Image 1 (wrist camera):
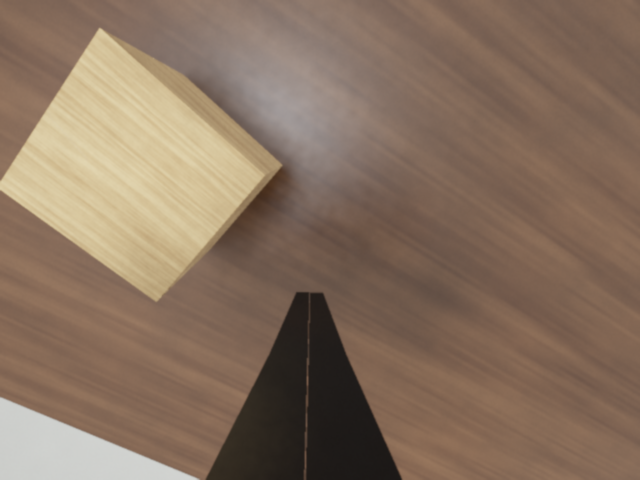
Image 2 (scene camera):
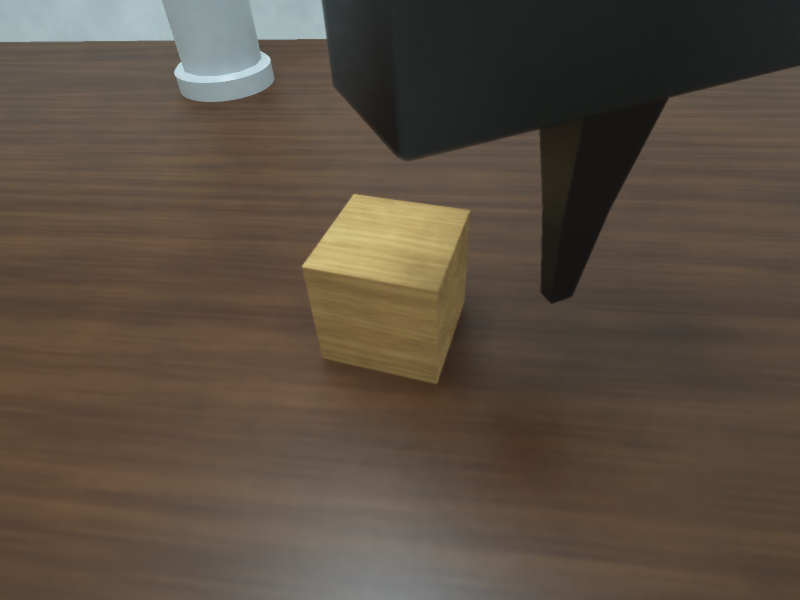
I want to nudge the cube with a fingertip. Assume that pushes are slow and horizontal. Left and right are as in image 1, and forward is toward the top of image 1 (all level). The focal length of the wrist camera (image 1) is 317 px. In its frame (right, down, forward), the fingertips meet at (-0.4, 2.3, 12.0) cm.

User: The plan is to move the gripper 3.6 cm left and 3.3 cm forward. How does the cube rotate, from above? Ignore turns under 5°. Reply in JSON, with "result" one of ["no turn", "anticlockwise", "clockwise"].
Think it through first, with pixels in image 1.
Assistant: The push goes from (309, 299) to (204, 213).
In image 1, it goes mostly left.
The center of mass is at (171, 173). Projected to the push's height, it's at (158, 176).
The push's line passes through the center of mass.
Pushing left, through the center of mass, slides it with almost no turn.
Answer: {"result": "no turn"}

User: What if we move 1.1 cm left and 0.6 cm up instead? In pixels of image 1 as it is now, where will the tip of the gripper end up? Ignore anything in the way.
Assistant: (279, 307)
